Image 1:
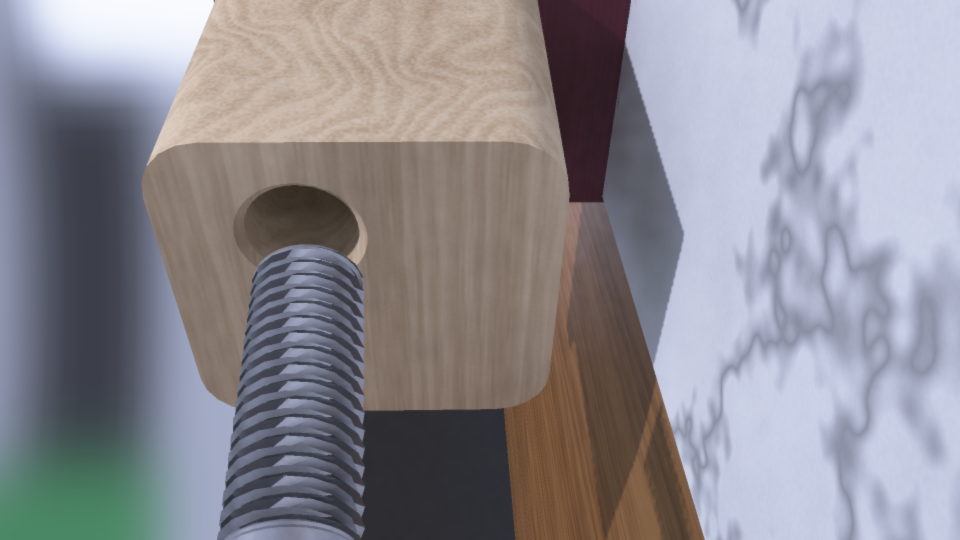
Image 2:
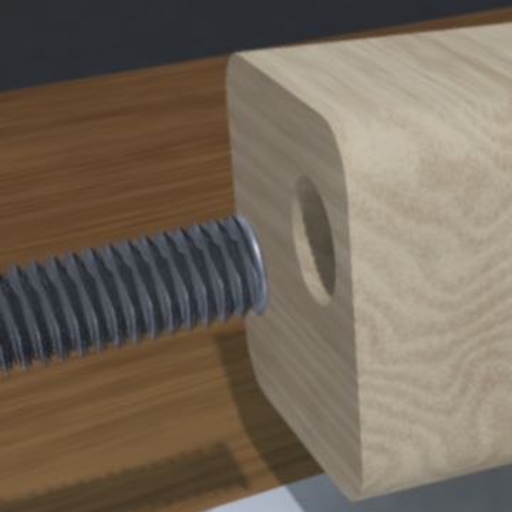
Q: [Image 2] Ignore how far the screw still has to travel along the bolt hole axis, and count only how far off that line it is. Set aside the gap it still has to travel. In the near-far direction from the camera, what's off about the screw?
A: It's too far from the camera.

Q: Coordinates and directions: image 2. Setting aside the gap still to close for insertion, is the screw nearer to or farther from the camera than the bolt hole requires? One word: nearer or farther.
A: farther

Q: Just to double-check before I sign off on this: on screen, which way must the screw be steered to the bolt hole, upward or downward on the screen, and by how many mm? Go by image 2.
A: Upward, 2 mm

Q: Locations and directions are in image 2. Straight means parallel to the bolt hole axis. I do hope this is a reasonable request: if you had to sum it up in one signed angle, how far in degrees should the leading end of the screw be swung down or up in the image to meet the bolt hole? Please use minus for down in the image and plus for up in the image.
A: -3°
